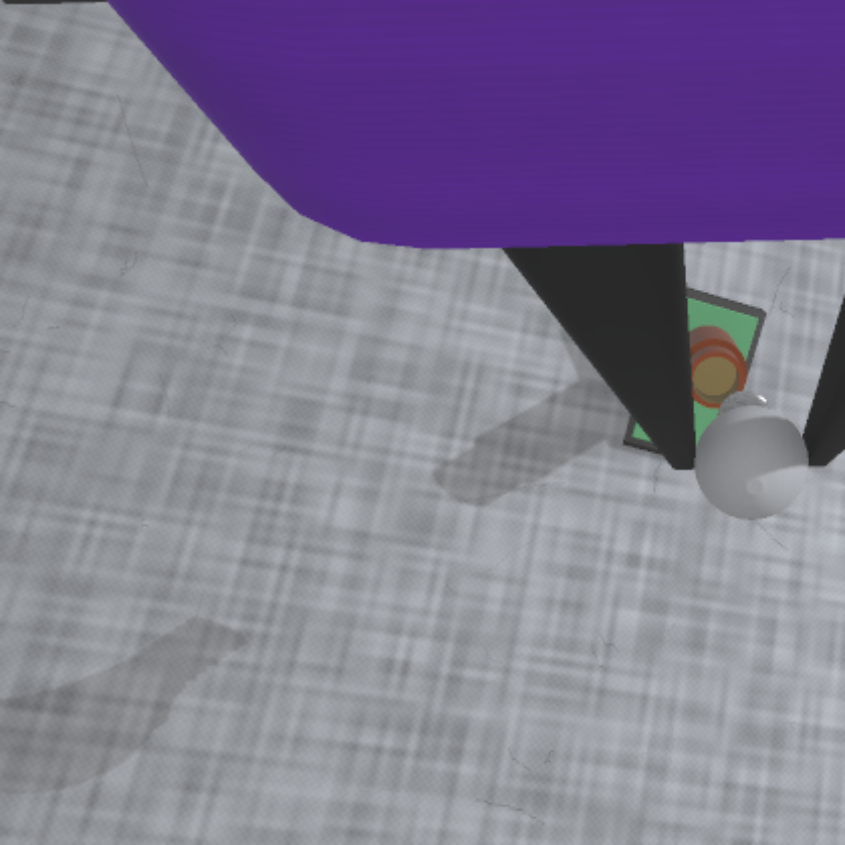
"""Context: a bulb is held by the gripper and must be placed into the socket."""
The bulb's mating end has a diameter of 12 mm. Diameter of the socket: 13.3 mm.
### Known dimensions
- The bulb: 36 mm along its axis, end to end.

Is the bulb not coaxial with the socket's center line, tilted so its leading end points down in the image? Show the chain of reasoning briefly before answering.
Leading end at (744, 415)
30 mm back along its center line: (752, 473)
If it were straight, that would be at (759, 451)
The difference has a component of 22.3 px down in the image
At about 5.3 px/mm, that's 22.3 / 5.3 = 4.2 mm
Its tail end leans asin(4.2 / 30) = 8° that way, so its leading end points up in the image
Final answer: No
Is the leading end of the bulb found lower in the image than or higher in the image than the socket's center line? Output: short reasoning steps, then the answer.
Leading end at (744, 415), socket at (716, 380)
Gap along the axis ≈ 54.3 mm
Pushed straight in, it lands at (726, 375)
Its miss has a component of 5.0 px up in the image
Scale that way ≈ 3.51 px/mm
Offset = 5.0 / 3.51 = 1.4 mm
Final answer: Higher
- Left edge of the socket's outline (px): (692, 380)
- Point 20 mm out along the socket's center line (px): (720, 393)
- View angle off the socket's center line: 10 degrees
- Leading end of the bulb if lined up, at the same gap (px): (730, 422)
